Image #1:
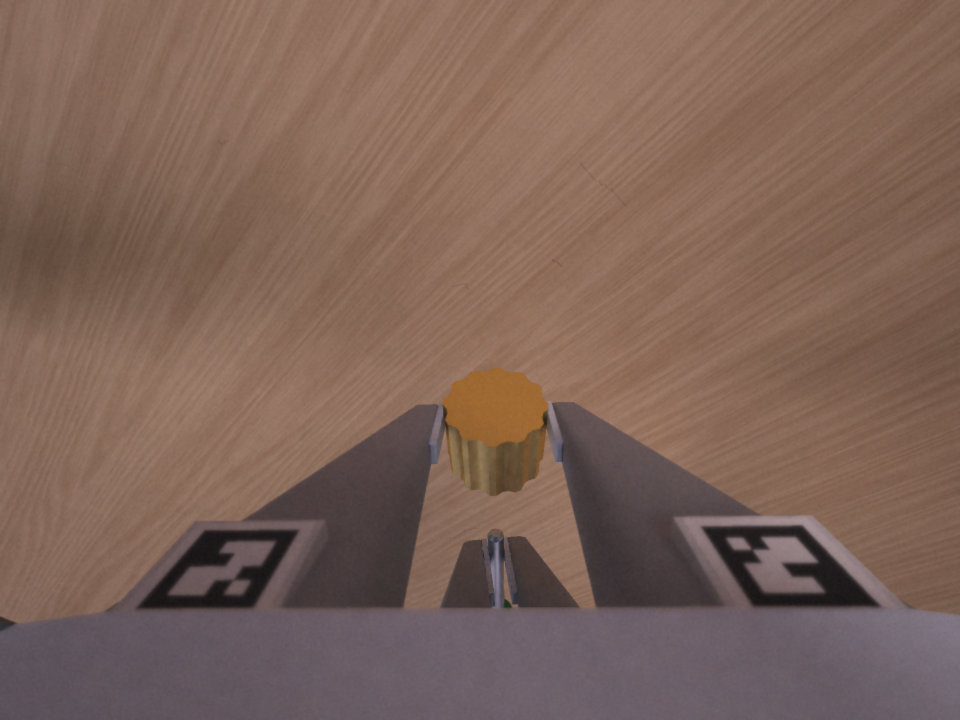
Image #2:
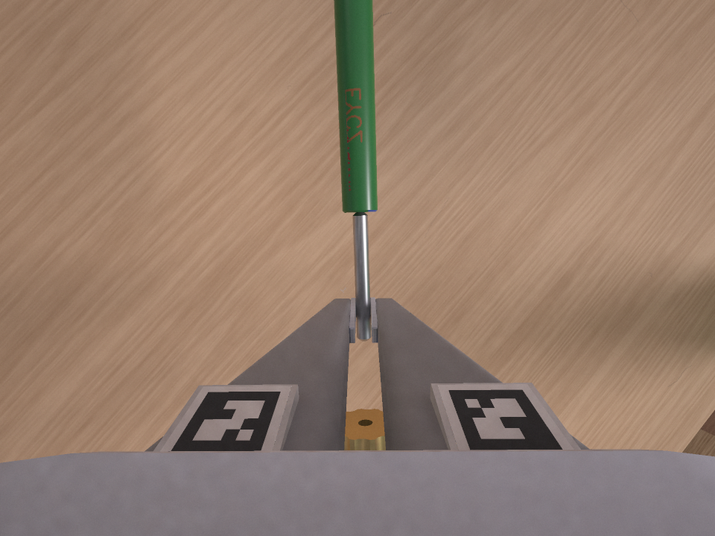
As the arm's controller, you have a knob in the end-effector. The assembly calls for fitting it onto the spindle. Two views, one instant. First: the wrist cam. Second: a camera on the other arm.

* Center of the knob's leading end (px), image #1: (495, 454)
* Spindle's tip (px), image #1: (495, 533)
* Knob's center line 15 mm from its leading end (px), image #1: (495, 419)
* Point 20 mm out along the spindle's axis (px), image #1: (494, 489)
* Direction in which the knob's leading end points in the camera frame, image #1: [0.03, 0.74, 0.67]
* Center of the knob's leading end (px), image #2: (365, 422)
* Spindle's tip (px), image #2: (364, 339)
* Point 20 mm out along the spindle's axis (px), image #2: (365, 392)
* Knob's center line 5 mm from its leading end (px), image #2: (365, 436)
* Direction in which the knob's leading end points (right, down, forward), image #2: [-0.04, -1.00, 0.02]
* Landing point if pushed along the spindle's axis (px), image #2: (362, 338)
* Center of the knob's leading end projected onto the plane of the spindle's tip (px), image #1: (497, 529)
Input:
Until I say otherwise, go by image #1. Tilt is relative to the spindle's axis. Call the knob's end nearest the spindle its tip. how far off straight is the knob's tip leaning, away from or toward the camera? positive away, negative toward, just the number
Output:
+10°
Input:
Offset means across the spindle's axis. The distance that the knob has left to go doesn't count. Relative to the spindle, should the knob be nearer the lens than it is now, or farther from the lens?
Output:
Nearer
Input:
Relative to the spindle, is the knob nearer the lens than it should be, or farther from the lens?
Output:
Farther
